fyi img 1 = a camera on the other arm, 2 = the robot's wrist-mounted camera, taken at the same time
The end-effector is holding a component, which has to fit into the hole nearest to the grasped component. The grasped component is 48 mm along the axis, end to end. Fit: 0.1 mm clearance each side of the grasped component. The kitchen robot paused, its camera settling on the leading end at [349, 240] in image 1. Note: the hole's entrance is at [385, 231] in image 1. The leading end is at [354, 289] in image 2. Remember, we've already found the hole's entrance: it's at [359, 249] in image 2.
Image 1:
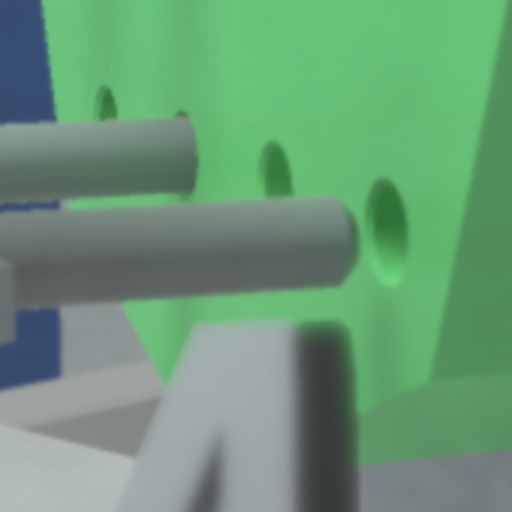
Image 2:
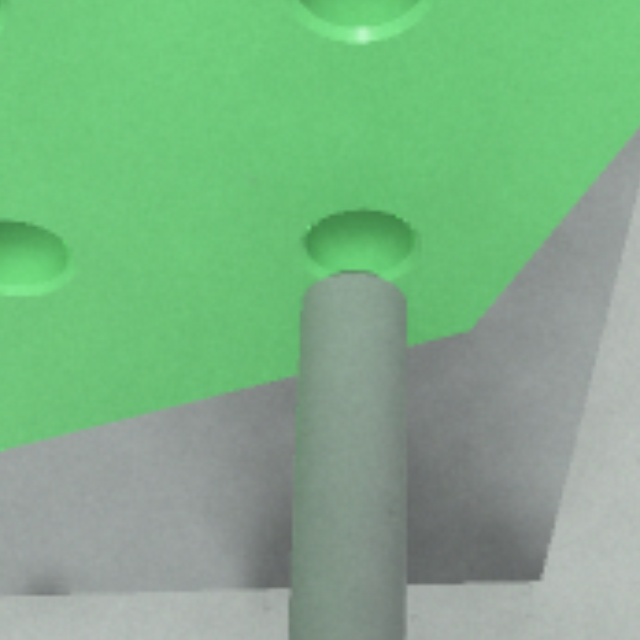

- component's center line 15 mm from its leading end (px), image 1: [185, 250]
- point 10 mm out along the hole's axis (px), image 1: [280, 238]
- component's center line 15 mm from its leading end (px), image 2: [350, 462]
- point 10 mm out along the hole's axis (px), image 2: [364, 359]
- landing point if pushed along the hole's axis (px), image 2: [353, 254]
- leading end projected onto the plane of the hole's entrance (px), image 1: [383, 238]
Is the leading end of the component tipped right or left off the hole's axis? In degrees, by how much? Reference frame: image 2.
2.8° right
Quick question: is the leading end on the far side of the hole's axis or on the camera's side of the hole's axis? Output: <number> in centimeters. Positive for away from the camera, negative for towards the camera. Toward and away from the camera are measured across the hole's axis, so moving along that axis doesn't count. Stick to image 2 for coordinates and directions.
0.1
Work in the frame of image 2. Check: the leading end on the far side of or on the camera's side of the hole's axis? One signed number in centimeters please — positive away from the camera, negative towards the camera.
0.1
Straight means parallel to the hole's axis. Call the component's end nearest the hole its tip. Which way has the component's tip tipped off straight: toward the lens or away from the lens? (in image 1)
Toward the lens, by 2.8°.
